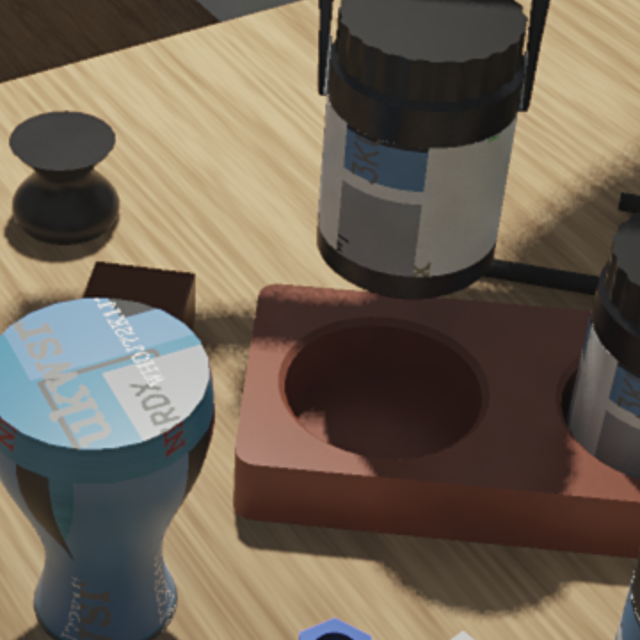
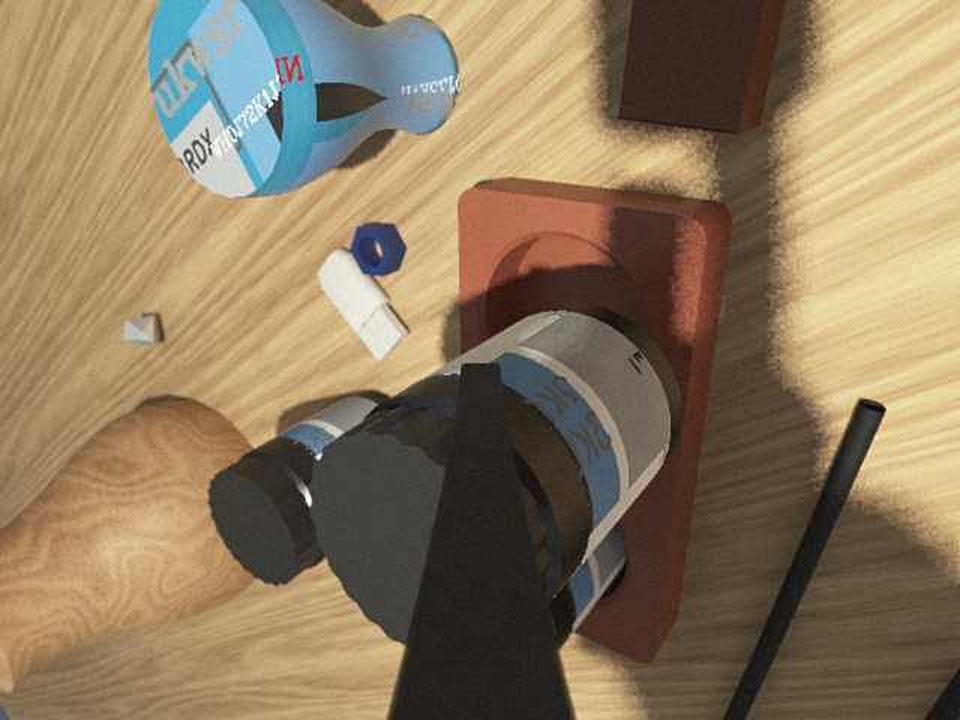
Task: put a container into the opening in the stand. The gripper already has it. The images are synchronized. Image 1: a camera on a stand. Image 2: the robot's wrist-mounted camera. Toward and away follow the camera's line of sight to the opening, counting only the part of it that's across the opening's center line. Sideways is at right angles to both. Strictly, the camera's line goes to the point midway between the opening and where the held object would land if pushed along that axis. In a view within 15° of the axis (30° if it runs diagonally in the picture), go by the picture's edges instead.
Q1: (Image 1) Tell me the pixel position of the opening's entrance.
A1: [383, 384]
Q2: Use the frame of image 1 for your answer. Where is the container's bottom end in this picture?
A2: [404, 247]
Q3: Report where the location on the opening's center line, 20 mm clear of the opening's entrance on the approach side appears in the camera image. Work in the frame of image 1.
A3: [389, 333]
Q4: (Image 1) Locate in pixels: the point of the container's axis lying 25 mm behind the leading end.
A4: [412, 179]
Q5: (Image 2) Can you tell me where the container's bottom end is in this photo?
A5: [589, 394]
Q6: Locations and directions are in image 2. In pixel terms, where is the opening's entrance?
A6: [558, 328]
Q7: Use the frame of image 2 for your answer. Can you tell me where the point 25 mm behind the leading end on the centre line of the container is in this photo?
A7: [543, 432]
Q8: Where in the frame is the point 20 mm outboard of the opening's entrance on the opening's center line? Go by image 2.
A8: [526, 349]
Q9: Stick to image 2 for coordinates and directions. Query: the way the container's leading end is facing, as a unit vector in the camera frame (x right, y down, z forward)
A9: [0.56, -0.35, 0.75]
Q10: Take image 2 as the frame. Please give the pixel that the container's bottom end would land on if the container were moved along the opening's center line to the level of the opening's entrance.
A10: [636, 354]
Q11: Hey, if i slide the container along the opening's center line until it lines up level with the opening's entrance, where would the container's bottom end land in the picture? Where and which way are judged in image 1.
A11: [394, 327]
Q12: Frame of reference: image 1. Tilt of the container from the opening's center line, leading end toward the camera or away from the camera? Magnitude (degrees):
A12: 0°
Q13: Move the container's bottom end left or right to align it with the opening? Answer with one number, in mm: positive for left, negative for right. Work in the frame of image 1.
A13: 1.3
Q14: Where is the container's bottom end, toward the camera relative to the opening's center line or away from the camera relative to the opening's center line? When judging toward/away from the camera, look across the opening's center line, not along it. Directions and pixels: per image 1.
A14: Away
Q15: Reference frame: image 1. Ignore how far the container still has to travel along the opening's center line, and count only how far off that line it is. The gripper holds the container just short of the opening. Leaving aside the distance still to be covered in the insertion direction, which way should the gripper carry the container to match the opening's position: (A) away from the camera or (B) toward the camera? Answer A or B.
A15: B
